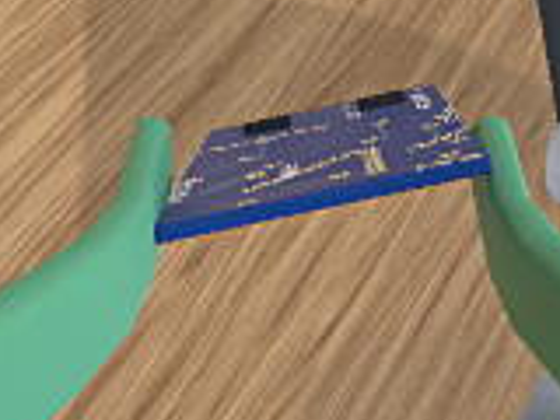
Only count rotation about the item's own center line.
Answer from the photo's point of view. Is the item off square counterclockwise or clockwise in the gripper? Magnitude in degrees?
Counterclockwise, 12 deg
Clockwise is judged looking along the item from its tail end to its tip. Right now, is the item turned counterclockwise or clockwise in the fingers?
Counterclockwise
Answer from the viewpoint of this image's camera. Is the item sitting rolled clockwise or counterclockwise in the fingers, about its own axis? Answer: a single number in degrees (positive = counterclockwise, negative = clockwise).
+12
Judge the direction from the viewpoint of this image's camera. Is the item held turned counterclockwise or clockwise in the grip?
Counterclockwise
